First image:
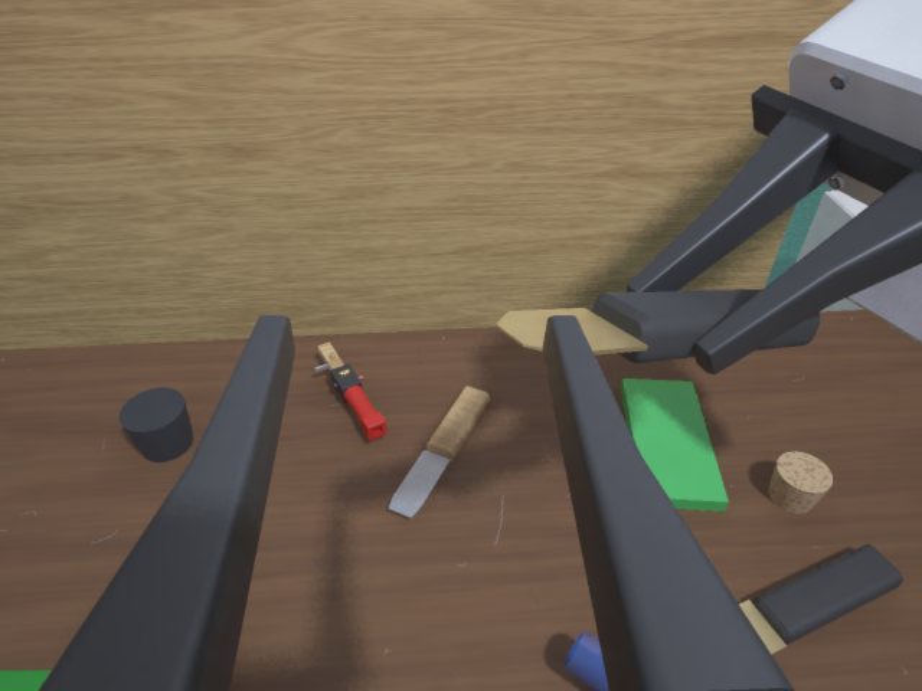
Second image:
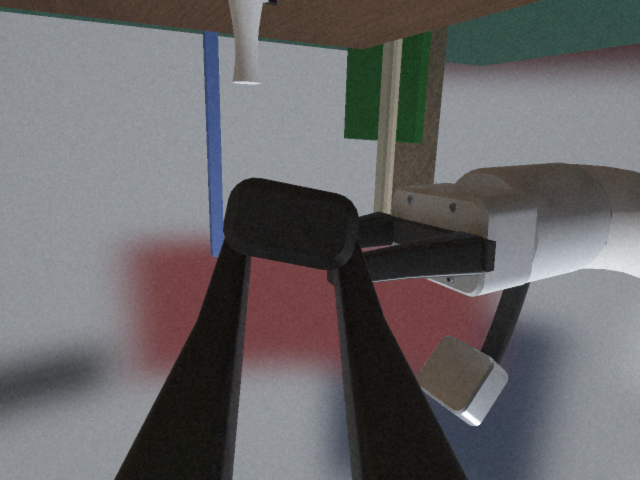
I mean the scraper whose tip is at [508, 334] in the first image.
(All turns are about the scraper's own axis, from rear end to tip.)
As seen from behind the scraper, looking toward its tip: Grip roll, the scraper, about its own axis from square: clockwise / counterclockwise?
clockwise

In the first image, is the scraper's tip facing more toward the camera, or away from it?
toward
